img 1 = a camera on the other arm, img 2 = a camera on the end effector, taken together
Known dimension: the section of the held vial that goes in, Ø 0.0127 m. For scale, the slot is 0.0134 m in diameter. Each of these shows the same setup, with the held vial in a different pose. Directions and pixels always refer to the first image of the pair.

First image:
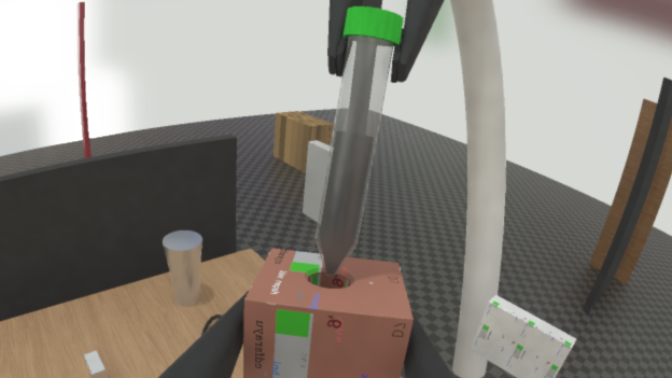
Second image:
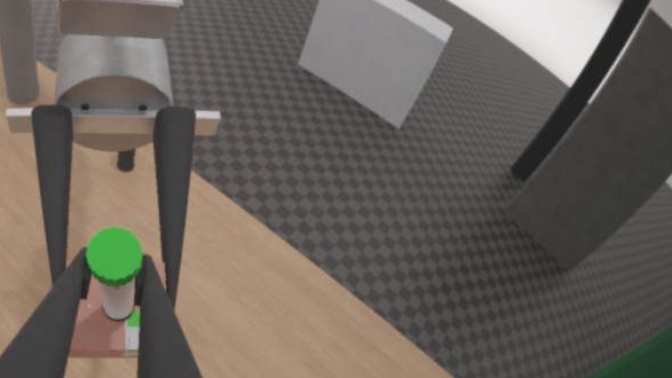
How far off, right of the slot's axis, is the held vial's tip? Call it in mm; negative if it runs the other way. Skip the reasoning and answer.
0.1

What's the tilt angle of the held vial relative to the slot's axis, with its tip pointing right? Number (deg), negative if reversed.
-3
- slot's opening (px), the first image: [329, 277]
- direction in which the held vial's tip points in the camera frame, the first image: [-0.16, 0.94, 0.30]

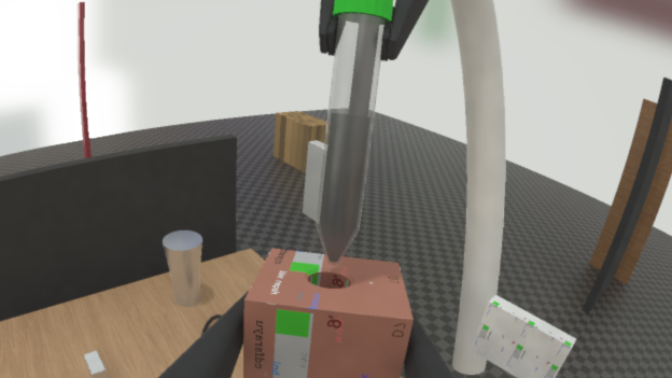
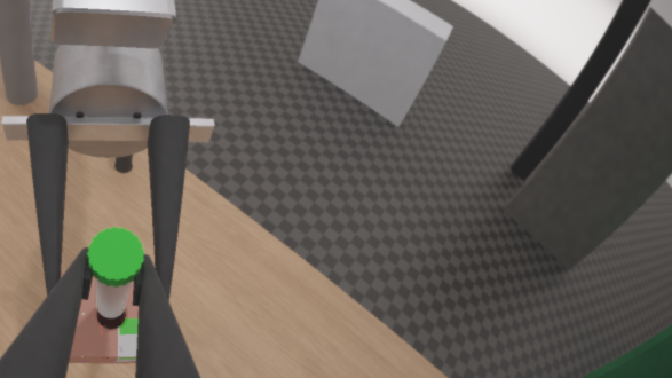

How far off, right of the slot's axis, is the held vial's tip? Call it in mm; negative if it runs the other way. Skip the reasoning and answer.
0.5

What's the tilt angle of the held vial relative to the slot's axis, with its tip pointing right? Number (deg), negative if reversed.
0
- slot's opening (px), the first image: [329, 277]
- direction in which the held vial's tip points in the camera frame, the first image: [-0.11, 0.95, 0.30]

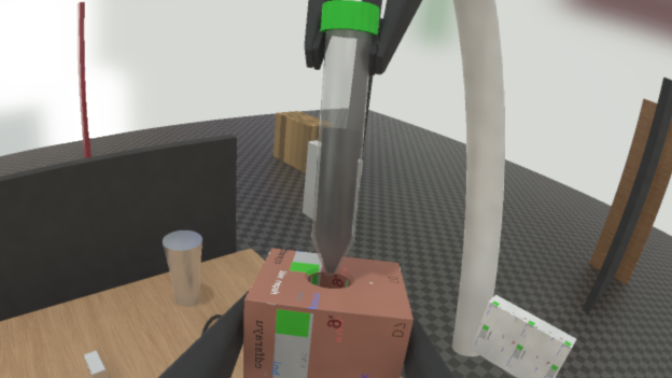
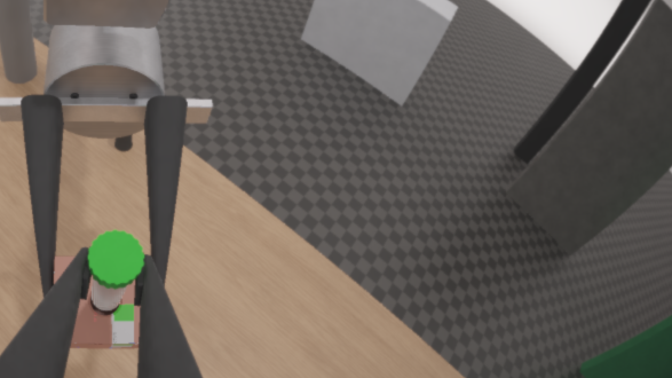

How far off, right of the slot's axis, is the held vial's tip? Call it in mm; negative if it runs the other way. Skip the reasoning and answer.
0.0

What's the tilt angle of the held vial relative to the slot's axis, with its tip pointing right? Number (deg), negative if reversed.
2
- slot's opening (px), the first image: [329, 277]
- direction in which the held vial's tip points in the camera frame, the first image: [-0.07, 0.95, 0.29]

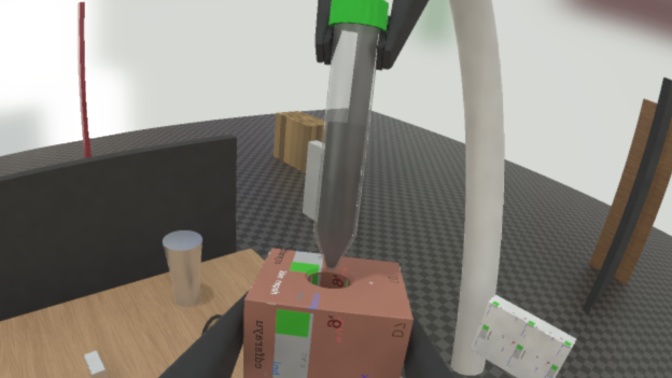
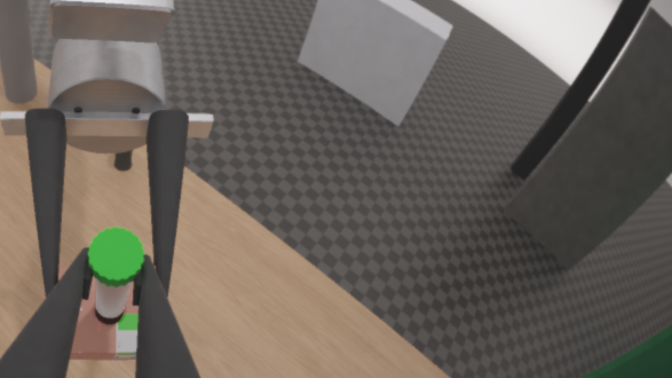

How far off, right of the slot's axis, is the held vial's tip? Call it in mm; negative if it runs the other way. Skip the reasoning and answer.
0.0

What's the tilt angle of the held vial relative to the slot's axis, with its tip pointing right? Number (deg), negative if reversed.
0
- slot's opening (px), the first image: [329, 277]
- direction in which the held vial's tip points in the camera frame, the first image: [-0.10, 0.95, 0.30]

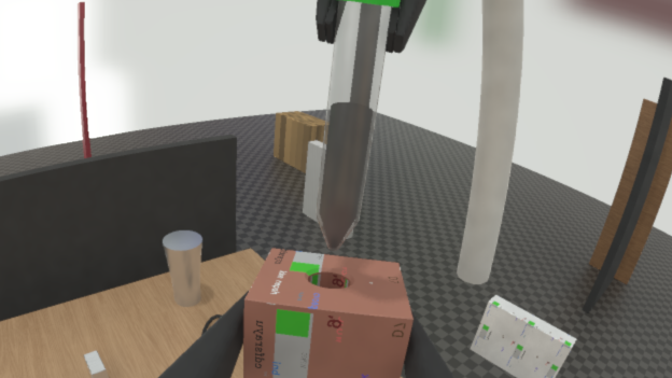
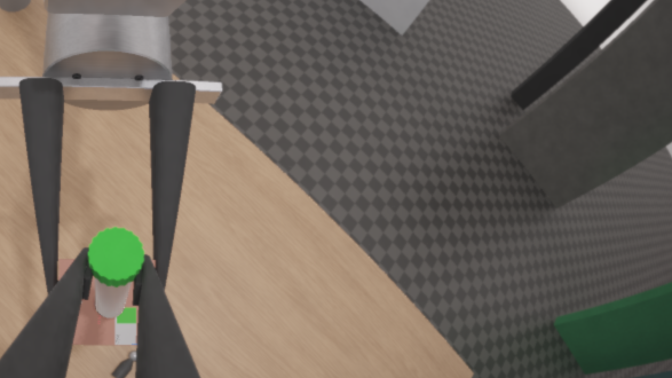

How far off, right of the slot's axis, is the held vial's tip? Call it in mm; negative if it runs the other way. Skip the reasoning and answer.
0.1

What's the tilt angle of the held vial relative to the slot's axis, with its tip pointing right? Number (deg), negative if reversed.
-1
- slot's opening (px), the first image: [329, 277]
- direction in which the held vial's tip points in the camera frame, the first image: [-0.10, 0.83, 0.55]
